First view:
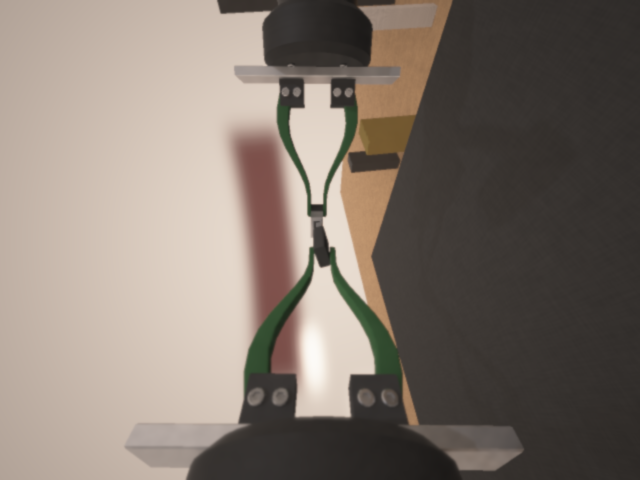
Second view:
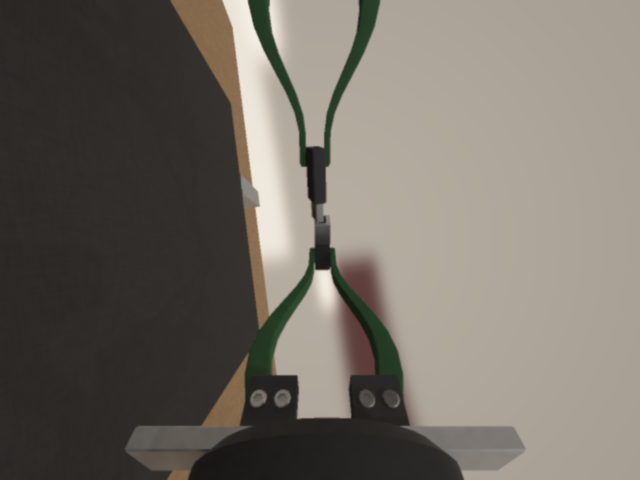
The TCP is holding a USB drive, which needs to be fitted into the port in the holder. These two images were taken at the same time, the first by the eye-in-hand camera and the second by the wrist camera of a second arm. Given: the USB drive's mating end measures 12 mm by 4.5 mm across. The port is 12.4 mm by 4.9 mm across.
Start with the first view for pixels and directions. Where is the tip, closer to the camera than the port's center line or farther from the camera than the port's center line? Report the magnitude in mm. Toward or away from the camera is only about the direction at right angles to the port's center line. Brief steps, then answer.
The first view: tip at (320, 228), port at (316, 228)
The second view: tip at (317, 219), port at (322, 219)
Let g be the gap along the axis, d the offset away from the first view's camera, and s the offset to the right in the first view
s ≈ 3.1 mm
In the first view it looks 0.5 mm out along the axis: 0.42 g + 0.91 d - 0.02 s = 0.5
In the second view it looks 0.4 mm out along the axis: 0.93 g + 0.37 d = 0.4
Solving: g = 0.2 mm, d = 0.5 mm
Answer: farther, 0.5 mm
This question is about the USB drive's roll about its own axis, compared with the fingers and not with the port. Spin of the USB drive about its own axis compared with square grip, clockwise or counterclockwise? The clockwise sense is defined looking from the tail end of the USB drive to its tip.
counterclockwise
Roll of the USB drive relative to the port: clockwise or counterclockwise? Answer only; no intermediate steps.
counterclockwise
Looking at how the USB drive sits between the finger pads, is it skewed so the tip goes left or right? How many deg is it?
left, 1°
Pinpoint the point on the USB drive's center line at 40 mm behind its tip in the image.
(322, 255)
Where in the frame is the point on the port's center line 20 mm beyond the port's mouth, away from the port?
(316, 240)
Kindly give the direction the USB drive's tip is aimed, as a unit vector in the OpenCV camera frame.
[-0.02, -0.46, 0.89]
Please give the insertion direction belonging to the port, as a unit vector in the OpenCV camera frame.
[0.00, -0.46, 0.89]
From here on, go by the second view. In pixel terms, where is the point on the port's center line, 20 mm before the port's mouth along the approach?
(322, 187)
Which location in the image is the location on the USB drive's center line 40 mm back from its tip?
(315, 151)
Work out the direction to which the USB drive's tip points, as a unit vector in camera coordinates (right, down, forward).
[0.02, 0.89, 0.45]
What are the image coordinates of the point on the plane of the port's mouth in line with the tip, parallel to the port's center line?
(317, 219)
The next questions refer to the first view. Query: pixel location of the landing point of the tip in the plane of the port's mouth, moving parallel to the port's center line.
(320, 228)
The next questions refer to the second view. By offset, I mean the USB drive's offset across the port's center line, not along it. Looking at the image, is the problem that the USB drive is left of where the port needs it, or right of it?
It's left of it.
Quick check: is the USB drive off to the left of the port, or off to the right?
It's off to the left.
